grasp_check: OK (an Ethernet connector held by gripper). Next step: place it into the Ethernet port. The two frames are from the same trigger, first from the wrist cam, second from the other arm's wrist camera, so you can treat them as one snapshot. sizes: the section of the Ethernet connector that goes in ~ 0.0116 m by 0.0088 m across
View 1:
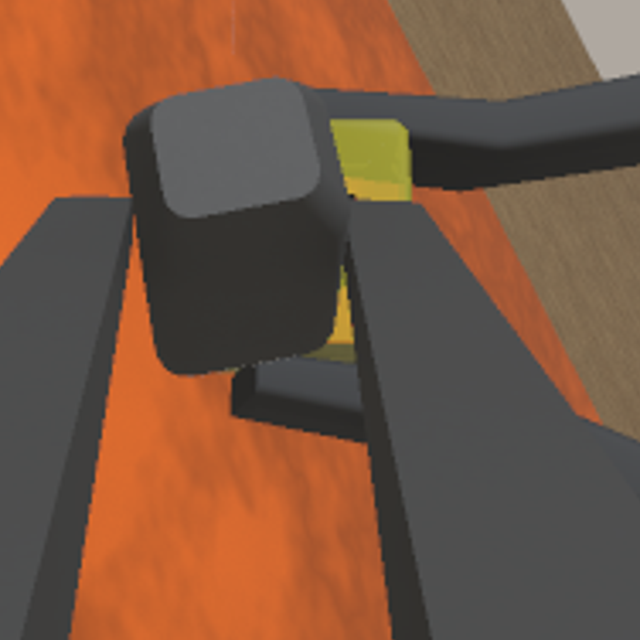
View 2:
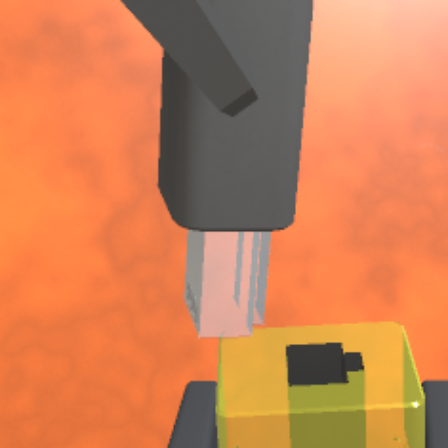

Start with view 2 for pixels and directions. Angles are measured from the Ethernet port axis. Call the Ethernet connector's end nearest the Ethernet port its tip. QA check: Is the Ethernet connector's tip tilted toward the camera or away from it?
The tip is tilted 2° away from the camera.
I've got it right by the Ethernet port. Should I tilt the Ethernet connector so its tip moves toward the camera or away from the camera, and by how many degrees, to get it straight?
Tip toward the camera, 2°
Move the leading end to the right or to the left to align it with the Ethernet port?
Right
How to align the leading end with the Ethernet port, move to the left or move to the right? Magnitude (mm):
Right, 12.1 mm
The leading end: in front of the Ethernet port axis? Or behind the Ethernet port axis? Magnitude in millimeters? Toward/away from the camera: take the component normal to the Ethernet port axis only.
Behind, 7.3 mm
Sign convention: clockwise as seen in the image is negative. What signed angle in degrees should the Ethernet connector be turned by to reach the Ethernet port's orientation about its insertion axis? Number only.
-12
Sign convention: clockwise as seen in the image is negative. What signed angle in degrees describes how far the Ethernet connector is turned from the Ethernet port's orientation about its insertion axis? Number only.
12
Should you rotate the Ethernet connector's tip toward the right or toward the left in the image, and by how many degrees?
Toward the right, 7°
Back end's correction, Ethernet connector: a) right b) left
b
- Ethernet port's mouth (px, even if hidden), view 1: (302, 227)
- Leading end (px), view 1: (237, 336)
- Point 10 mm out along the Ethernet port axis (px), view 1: (302, 205)
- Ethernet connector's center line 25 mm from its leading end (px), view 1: (236, 256)
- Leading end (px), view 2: (217, 318)
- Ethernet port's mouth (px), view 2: (316, 363)
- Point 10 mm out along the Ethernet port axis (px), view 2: (313, 287)
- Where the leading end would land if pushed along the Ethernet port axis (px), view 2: (219, 345)
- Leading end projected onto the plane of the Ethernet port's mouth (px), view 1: (238, 341)
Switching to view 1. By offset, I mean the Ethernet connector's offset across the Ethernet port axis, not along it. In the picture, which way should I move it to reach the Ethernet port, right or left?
right
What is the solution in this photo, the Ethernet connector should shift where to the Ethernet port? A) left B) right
B
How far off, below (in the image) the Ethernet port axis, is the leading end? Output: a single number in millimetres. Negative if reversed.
+12.0
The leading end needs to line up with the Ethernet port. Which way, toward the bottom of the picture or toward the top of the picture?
Up
